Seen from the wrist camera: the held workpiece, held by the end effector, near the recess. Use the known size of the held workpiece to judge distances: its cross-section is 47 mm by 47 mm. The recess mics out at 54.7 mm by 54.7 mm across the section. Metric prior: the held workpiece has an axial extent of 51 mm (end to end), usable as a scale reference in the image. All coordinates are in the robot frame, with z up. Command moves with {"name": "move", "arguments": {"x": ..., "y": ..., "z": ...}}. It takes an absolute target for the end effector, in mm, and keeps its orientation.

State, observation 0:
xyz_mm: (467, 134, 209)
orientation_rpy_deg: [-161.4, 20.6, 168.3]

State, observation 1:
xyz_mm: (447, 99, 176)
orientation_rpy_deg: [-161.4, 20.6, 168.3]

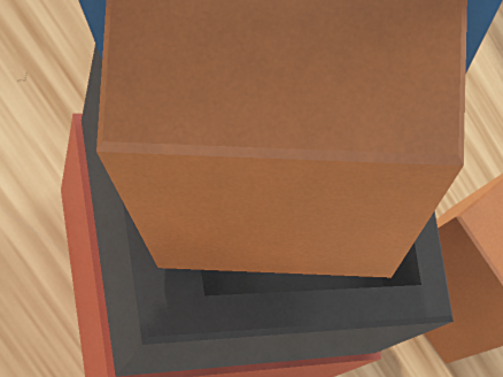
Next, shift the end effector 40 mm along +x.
{"name": "move", "arguments": {"x": 487, "y": 99, "z": 176}}

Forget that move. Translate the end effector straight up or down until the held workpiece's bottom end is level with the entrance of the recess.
{"name": "move", "arguments": {"x": 447, "y": 99, "z": 164}}

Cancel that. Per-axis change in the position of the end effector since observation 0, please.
(-20, -35, -33)

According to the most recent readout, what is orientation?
[-161.4, 20.6, 168.3]

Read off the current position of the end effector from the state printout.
(447, 99, 176)
